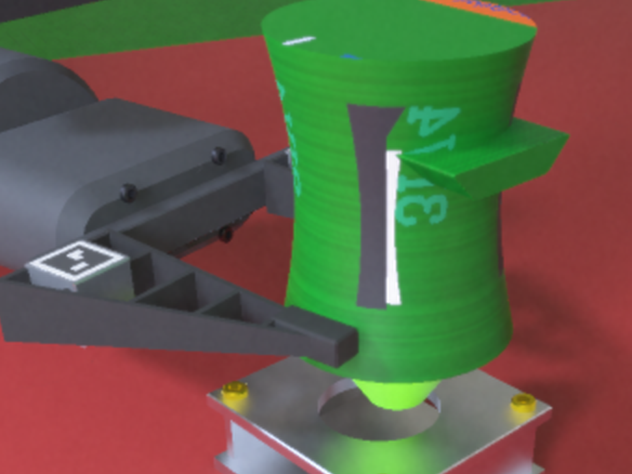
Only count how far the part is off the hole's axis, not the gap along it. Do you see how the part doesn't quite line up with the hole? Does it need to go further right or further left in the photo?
It needs to go further left.

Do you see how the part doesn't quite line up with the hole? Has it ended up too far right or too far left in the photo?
It's ended up too far right.

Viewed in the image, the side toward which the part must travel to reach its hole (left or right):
Left
